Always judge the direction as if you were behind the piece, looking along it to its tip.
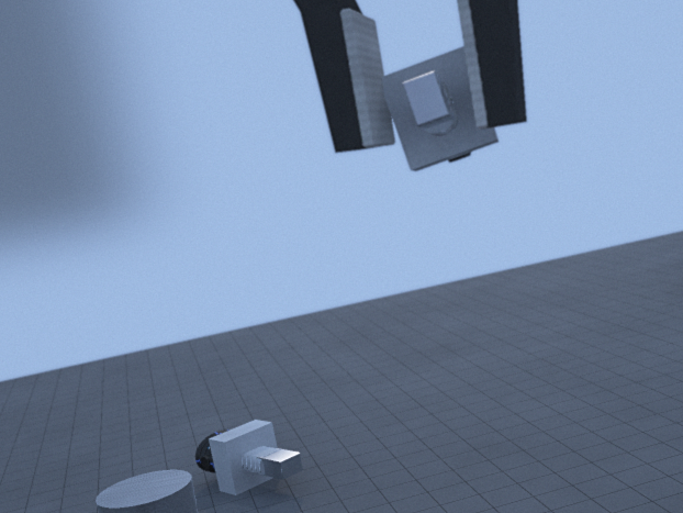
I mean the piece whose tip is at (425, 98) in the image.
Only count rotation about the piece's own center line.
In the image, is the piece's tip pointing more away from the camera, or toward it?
Toward

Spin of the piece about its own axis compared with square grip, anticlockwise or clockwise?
Clockwise
